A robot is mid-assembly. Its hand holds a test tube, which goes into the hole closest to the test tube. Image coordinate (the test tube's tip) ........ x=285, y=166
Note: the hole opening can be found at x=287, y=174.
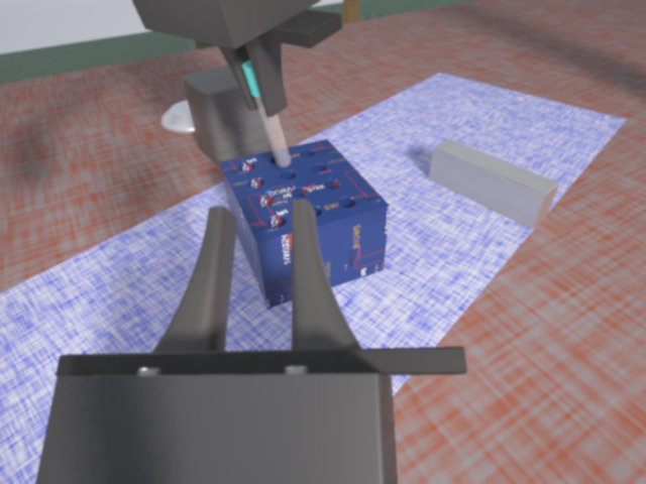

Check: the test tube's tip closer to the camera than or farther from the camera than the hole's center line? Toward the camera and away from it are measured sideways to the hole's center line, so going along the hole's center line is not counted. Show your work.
Leading end at x=285, y=166, hole at x=287, y=174
Gap along the axis ≈ 5.1 mm
Pushed straight in, it lands at x=285, y=173
Its miss has a component of 1.6 px farther from the camera
Scale that way ≈ 0.89 px/mm
Offset = 1.6 / 0.89 = 1.8 mm
Answer: farther
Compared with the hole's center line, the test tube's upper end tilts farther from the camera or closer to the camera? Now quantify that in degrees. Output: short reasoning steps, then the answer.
Leading end at x=285, y=166
30 mm back along its center line: x=270, y=121
If it were straight, that would be at x=280, y=117
The difference has a component of 1.9 px closer to the camera
At about 0.79 px/mm, that's 1.9 / 0.79 = 2.4 mm
Its upper end leans asin(2.4 / 30) = 5° that way, so its leading end points farther from the camera
Answer: 5° closer
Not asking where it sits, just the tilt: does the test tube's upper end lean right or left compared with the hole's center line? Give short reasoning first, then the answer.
Leading end at x=285, y=166
30 mm back along its center line: x=270, y=121
If it were straight, that would be at x=280, y=117
The difference has a component of 9.9 px left
At about 1.87 px/mm, that's 9.9 / 1.87 = 5.3 mm
Its upper end leans asin(5.3 / 30) = 10° that way, so its leading end points right
Answer: left
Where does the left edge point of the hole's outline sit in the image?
x=279, y=175
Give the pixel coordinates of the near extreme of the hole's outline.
x=288, y=179
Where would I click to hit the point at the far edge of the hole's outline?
x=287, y=170
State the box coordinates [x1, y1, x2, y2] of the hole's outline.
[279, 170, 295, 179]
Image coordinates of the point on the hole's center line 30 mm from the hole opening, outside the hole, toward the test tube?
x=283, y=127
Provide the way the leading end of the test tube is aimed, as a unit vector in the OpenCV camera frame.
[0.19, 0.69, 0.70]
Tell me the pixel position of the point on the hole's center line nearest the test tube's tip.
x=287, y=167
